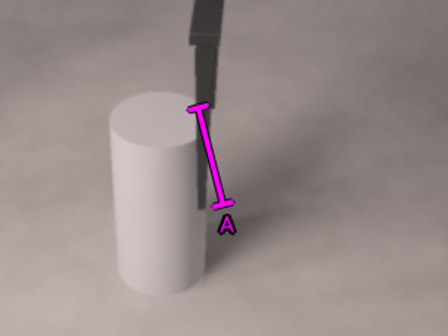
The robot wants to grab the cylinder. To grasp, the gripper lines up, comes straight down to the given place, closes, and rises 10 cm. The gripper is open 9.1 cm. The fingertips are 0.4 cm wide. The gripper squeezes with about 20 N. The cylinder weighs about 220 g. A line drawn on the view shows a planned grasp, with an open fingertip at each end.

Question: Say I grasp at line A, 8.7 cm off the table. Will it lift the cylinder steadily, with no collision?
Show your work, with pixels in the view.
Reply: Open fingertips: (198, 107) and (222, 204)
Way in: clear.
The fingers overlap it by 2.1 cm from their tips.
They meet a corner or a slope.
That's too steep for friction to hold.
Answer: No
